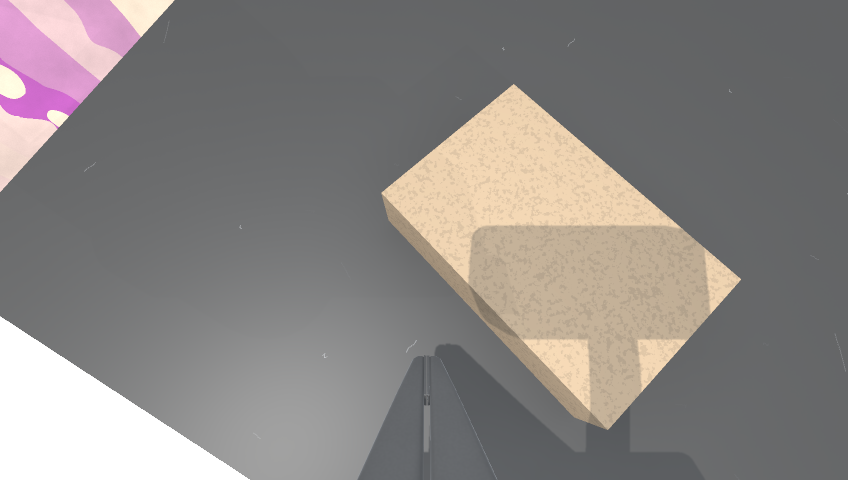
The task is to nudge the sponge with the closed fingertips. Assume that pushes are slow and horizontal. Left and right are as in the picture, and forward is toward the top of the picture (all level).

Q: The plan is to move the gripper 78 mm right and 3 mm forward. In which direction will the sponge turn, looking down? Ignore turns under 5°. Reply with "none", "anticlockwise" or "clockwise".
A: anticlockwise

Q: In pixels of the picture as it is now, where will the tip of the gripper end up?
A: (657, 349)

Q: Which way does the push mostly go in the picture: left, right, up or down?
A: right

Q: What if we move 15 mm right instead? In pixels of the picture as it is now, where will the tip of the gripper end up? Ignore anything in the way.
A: (471, 360)

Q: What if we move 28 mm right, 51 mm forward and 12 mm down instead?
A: (497, 227)
